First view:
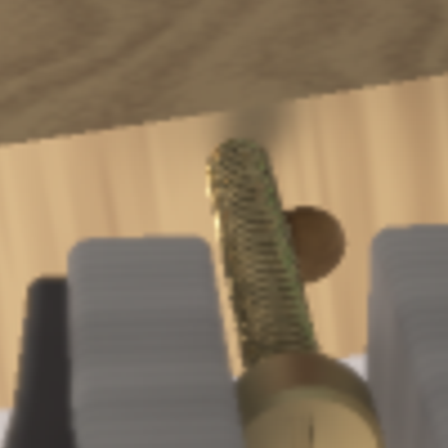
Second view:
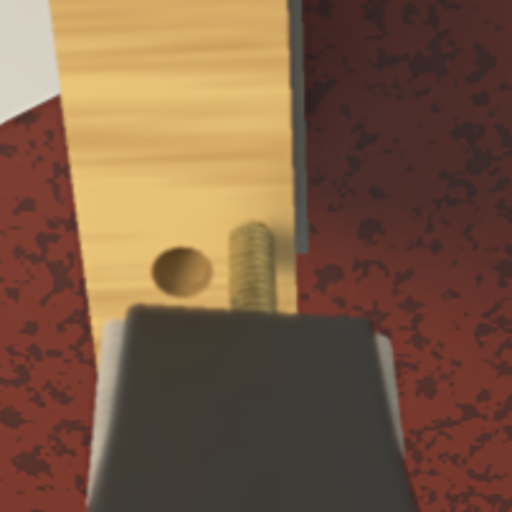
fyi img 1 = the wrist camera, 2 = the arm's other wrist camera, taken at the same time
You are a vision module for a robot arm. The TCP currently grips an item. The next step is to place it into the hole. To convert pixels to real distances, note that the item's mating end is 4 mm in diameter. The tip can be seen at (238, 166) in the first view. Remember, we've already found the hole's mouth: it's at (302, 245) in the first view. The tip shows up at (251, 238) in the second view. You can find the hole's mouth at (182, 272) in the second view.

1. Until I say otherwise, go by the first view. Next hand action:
Shift the item 2.7 mm to the right and 6.2 mm away from the viewer. Then guide it straight in.
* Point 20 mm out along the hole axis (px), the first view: (345, 416)
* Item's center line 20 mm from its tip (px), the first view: (274, 328)
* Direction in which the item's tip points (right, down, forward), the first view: [0.07, -0.28, 0.96]
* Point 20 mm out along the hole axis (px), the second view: (177, 426)
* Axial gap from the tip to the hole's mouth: 0.2 mm
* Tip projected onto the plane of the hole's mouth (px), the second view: (250, 237)
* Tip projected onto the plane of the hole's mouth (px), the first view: (237, 165)
